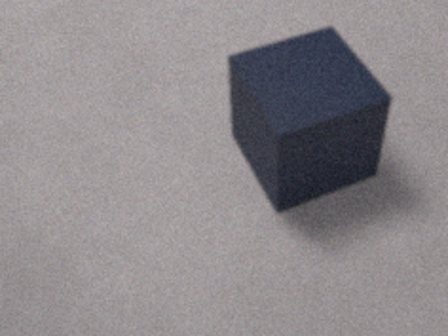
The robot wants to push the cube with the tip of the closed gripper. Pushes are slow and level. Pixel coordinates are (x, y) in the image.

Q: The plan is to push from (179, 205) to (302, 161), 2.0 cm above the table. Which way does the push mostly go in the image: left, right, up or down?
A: right

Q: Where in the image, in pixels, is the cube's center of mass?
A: (304, 117)

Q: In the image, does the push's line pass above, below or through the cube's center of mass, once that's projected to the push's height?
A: Below it

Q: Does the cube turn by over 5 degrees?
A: Yes
